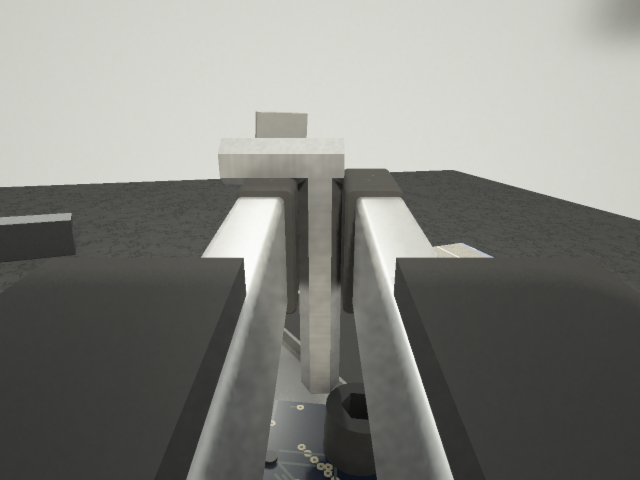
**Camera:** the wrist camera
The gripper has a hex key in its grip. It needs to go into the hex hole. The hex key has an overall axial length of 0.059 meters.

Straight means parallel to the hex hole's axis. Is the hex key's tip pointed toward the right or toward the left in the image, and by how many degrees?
Toward the right, 3°
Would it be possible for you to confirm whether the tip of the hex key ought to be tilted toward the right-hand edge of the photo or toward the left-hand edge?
It ought to be tilted toward the left-hand edge.
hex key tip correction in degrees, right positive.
-3
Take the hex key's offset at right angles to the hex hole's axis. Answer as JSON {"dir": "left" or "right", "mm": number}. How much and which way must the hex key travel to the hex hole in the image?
{"dir": "right", "mm": 10}
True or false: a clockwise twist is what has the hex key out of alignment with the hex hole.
False
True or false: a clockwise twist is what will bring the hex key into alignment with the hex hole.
True
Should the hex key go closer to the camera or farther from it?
Closer
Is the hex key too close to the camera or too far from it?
Too far
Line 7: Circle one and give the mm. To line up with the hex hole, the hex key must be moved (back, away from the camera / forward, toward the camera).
Forward, toward the camera, 6 mm
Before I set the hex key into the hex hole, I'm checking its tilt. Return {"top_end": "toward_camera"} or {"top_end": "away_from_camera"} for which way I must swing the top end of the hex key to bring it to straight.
{"top_end": "away_from_camera"}
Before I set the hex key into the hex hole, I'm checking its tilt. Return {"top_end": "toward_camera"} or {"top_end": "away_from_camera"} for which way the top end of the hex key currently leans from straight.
{"top_end": "toward_camera"}
